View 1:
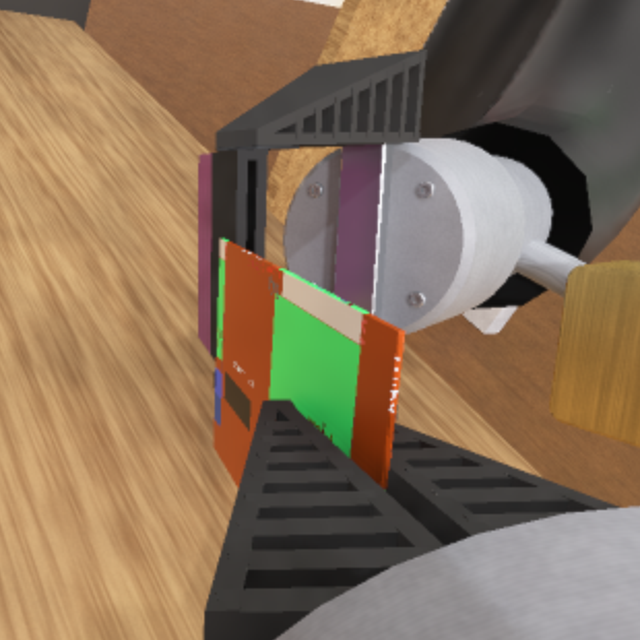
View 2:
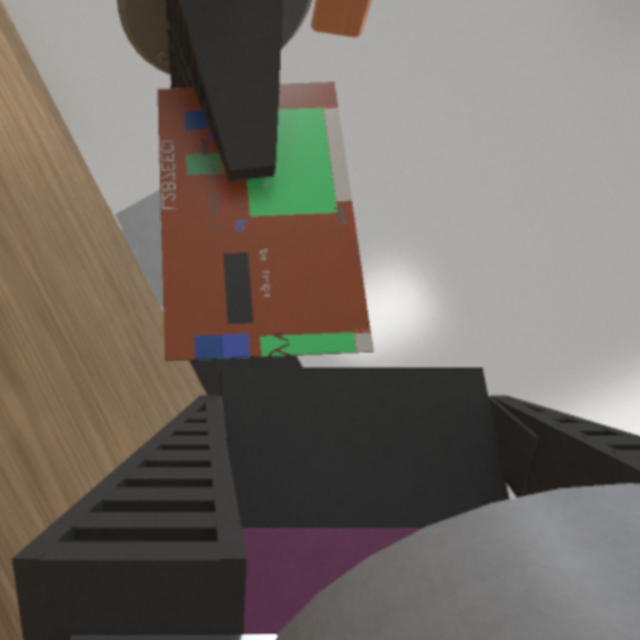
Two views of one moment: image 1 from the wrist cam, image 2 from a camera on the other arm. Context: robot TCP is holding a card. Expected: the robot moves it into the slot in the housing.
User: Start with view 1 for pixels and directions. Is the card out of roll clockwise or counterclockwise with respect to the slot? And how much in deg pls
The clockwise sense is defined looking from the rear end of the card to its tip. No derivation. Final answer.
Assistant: 1° clockwise
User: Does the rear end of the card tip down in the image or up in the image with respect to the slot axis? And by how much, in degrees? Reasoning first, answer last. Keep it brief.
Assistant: Tip at x=218, y=346
30 mm back along its center line: x=254, y=386
If it were straight, that would be at x=244, y=381
The difference has a component of 5.3 px down in the image
At about 4.58 px/mm, that's 5.3 / 4.58 = 1.2 mm
Its rear end leans asin(1.2 / 30) = 2° that way, so its tip points up in the image
=> 2° down
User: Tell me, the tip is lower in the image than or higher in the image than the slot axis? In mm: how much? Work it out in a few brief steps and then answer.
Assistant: Tip at x=218, y=346, slot at x=249, y=273
Gap along the axis ≈ 7.2 mm
Pushed straight in, it lands at x=213, y=340
Its miss has a component of 66.8 px down in the image
Scale that way ≈ 3.84 px/mm
Offset = 66.8 / 3.84 = 17.4 mm
=> 17.4 mm lower
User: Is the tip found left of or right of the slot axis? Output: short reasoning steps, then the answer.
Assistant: Tip at x=218, y=346, slot at x=249, y=273
Gap along the axis ≈ 7.2 mm
Pushed straight in, it lands at x=213, y=340
Its miss has a component of 33.1 px left
Scale that way ≈ 3.9 px/mm
Offset = 33.1 / 3.9 = 8.5 mm
=> left
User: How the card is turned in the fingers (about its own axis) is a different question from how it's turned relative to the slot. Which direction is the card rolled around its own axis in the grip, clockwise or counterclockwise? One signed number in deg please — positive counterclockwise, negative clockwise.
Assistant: 0
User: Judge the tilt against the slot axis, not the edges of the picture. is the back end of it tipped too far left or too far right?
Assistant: right
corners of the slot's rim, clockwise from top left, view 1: x=247, y=160, x=257, y=160, x=251, y=377, x=243, y=377
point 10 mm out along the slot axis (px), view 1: x=259, y=279
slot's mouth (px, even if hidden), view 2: x=347, y=371
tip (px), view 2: x=269, y=356
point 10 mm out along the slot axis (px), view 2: x=343, y=332
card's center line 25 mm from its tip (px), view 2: x=261, y=268
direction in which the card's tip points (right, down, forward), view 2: [0.04, 0.95, -0.30]
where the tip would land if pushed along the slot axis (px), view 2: x=270, y=383
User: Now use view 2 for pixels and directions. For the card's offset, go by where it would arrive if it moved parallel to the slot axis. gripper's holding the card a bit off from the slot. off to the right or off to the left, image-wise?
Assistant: to the left
